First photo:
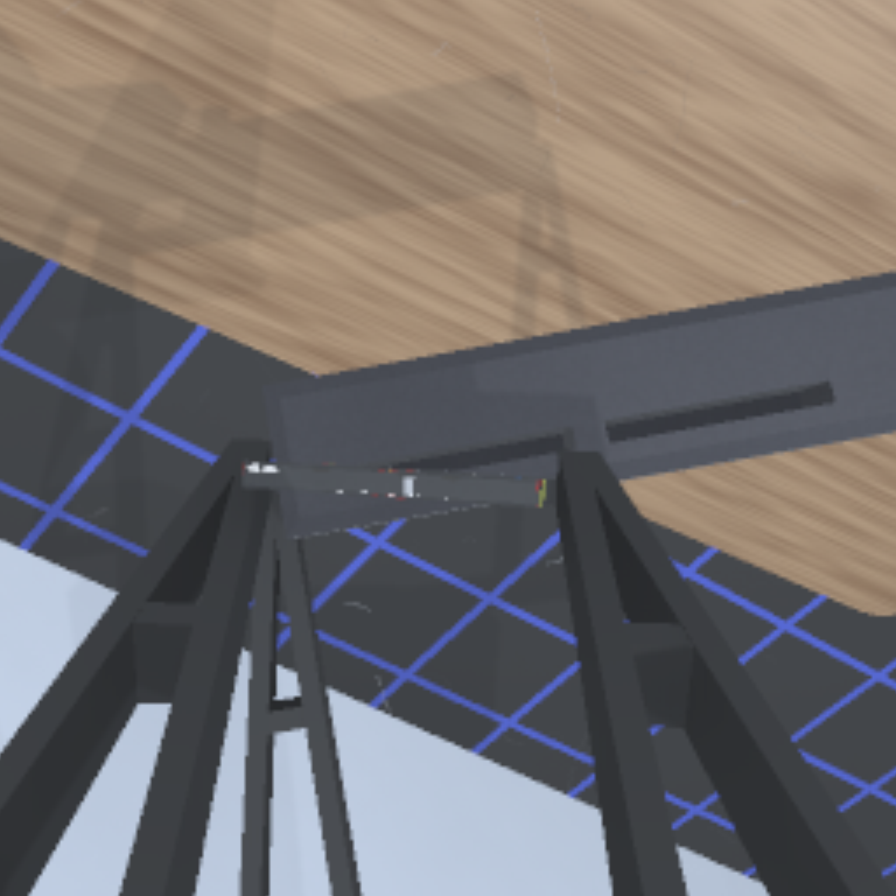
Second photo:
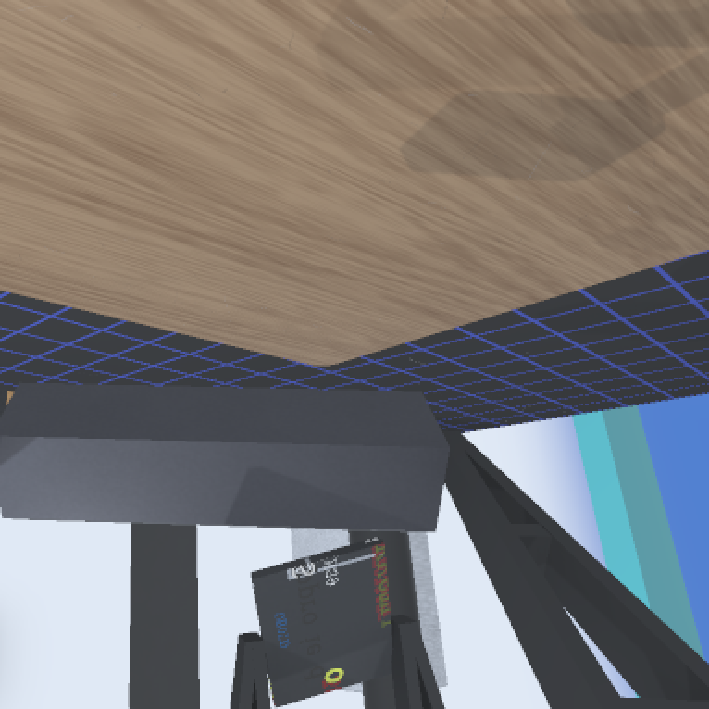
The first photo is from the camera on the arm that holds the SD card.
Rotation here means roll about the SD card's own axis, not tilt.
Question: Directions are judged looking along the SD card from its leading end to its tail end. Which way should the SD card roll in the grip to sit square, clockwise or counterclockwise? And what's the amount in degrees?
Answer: clockwise, 2 degrees
